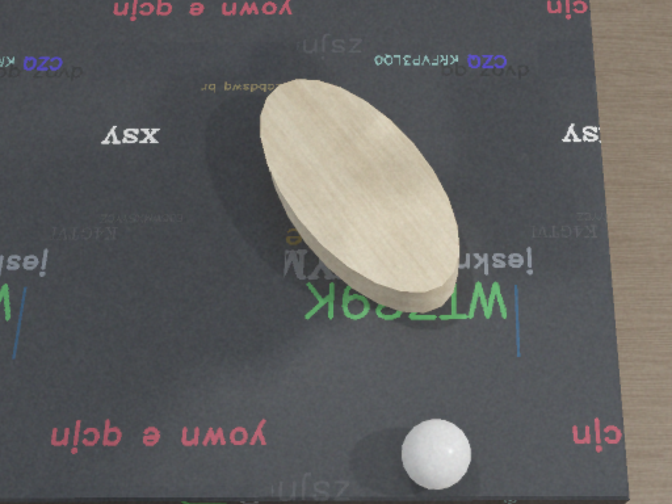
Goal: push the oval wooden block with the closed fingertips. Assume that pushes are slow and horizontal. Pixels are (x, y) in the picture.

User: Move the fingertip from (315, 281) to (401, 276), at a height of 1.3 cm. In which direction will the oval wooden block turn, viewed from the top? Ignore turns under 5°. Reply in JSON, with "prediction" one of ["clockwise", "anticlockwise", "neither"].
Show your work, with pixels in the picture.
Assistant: In the picture, it goes mostly right.
The center of mass is at (359, 193).
The push's line passes below the center of mass.
Pushing right, below the center of mass, turns it counterclockwise.
Answer: {"prediction": "anticlockwise"}
